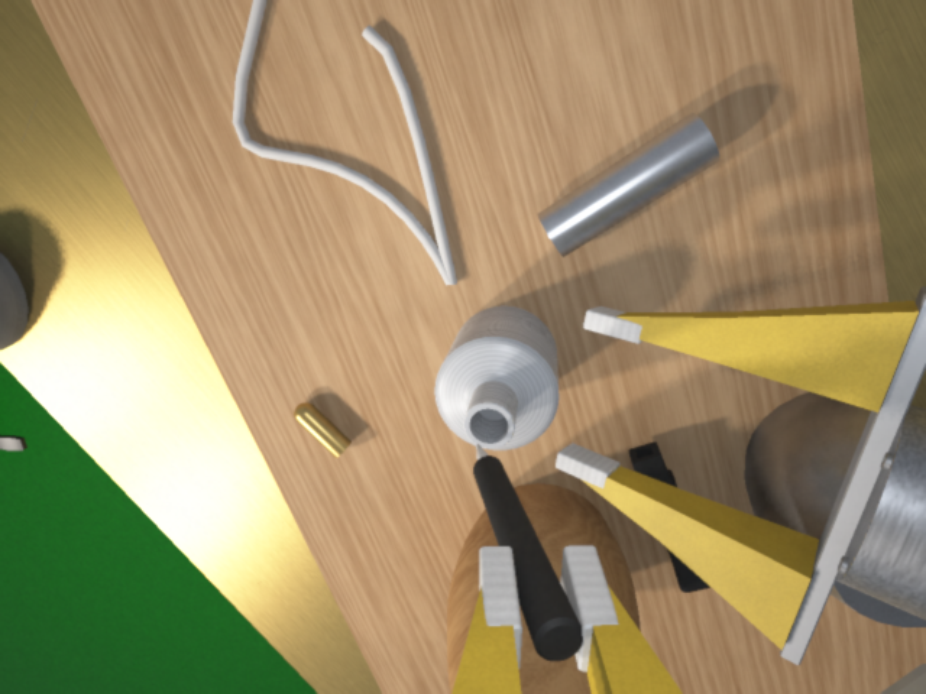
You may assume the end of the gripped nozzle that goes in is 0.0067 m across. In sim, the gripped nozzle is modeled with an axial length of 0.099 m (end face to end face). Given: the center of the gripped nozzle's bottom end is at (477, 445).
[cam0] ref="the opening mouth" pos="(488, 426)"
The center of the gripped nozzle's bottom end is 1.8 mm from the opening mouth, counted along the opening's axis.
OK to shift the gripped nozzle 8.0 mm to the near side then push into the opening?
Not yet. Tilt the gripped nozzle's rear end 15° left and 10° to the far side, pivoting on its tip. Then make that move, and guide it straight in.
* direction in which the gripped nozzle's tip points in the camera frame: [-0.12, -0.23, 0.97]
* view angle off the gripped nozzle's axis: 25°
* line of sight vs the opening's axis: 28°
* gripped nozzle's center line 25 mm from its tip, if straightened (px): (468, 483)
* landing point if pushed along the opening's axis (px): (478, 443)
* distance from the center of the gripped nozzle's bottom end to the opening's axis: 8.3 mm
